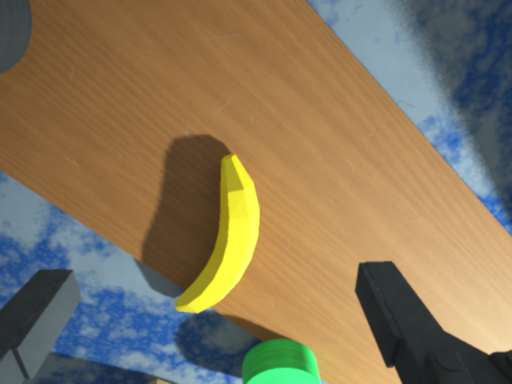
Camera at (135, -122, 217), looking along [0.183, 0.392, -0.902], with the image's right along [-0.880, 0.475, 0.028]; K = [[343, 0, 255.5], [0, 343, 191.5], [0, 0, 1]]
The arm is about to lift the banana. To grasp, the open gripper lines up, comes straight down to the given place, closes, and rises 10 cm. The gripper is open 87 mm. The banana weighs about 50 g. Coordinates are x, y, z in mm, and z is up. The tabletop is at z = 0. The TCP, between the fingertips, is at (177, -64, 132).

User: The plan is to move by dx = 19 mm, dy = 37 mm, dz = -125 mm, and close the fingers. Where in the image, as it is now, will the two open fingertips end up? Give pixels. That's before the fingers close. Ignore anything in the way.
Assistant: (171, 209) and (297, 207)

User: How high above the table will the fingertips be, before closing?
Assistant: 7 mm

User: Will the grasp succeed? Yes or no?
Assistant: Yes

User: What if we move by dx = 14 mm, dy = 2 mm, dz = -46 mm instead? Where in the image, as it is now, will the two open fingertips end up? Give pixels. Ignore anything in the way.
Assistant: (102, 229) and (298, 225)

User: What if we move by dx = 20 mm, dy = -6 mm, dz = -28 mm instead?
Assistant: (59, 245) and (284, 240)

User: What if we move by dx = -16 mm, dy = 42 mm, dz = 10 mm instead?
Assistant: (190, 375) and (455, 366)

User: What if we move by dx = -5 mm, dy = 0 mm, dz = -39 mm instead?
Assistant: (129, 215) and (339, 210)
